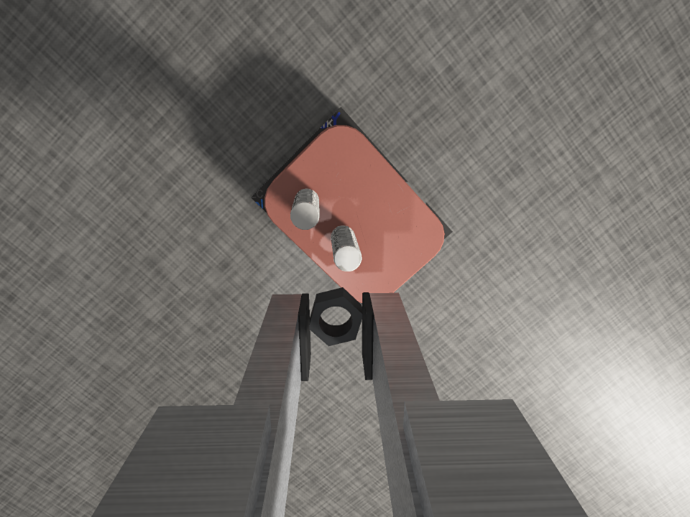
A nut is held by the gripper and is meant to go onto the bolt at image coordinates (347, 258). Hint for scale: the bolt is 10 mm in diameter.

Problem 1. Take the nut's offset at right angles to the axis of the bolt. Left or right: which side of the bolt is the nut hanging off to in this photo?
left

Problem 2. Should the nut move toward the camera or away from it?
toward

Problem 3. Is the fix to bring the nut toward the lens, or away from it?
Toward the lens, 15.8 mm.

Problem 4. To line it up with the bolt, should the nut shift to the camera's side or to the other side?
the camera's side
